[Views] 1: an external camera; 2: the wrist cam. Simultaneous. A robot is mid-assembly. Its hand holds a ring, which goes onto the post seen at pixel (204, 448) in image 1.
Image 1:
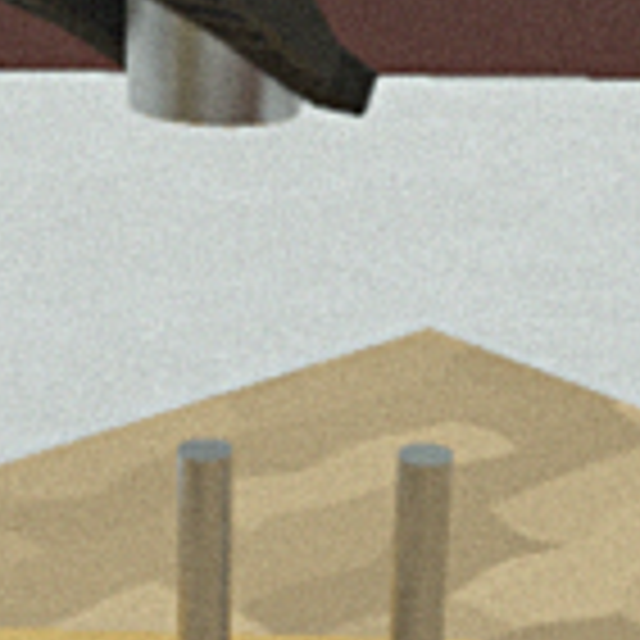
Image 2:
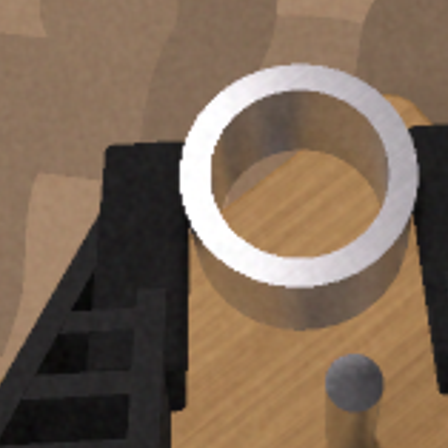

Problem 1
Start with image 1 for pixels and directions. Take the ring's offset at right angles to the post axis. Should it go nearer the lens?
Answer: Yes

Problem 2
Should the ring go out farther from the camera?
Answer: No

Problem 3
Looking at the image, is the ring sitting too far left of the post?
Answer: No

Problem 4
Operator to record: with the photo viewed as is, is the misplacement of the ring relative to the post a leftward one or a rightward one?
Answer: Rightward
